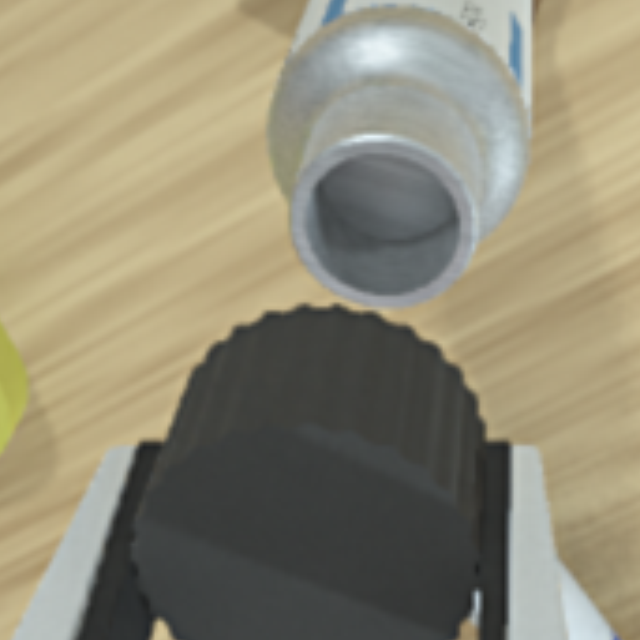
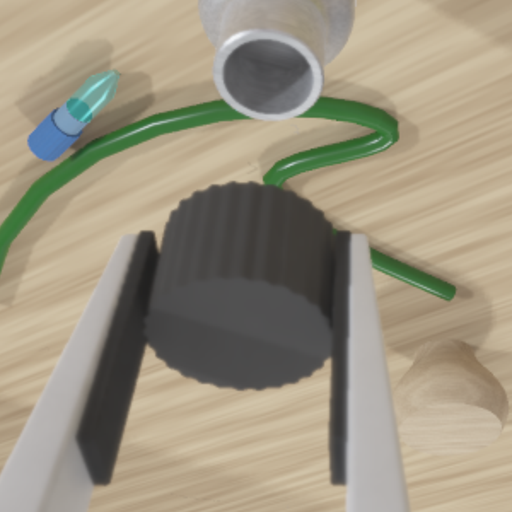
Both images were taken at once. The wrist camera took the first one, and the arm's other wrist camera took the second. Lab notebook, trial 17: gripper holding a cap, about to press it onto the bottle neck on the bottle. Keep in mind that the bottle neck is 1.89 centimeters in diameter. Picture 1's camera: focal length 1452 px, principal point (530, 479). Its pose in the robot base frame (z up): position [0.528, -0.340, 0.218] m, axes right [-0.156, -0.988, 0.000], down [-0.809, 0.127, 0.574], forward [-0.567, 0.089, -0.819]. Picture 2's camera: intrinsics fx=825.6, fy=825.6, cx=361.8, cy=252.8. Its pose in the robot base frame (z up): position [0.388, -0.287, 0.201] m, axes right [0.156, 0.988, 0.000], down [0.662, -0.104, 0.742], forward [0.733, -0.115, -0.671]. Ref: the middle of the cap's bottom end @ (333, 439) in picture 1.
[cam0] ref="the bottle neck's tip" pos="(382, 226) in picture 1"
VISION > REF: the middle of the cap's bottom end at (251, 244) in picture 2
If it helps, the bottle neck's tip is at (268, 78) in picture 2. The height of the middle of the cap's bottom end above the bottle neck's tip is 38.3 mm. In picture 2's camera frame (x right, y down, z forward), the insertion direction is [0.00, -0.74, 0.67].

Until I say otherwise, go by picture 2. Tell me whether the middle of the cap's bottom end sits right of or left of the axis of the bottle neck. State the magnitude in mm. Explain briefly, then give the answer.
Leading end at (251, 244), bottle neck at (268, 78)
Gap along the axis ≈ 38.3 mm
Pushed straight on, it lands at (272, 78)
Its miss has a component of 3.7 px right
Scale that way ≈ 5.96 px/mm
Offset = 3.7 / 5.96 = 0.6 mm
So: Right, 0.6 mm
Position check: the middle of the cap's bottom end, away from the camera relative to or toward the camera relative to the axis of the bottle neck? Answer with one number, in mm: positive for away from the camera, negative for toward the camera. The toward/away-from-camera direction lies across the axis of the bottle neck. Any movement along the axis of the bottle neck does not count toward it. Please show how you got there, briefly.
Picture 2: leading end at (251, 244), bottle neck at (268, 78)
Picture 1: leading end at (333, 439), bottle neck at (382, 226)
Let g be the gap along the axis, d the offset away from picture 2's camera, and s the offset to the right in picture 2
s ≈ 0.6 mm
In picture 2 it looks 22.6 mm out along the axis: 0.59 g + 0.8 d = 22.6
In picture 1 it looks 16.8 mm out along the axis: 0.43 g - 0.9 d + 0.04 s = 16.8
Solving: g = 38.6 mm, d = -0.2 mm
So: -0.2
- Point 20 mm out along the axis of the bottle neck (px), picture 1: (363, 324)
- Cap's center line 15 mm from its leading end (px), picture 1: (309, 559)
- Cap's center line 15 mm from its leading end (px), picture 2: (241, 331)
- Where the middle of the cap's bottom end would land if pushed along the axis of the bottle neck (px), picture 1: (376, 226)
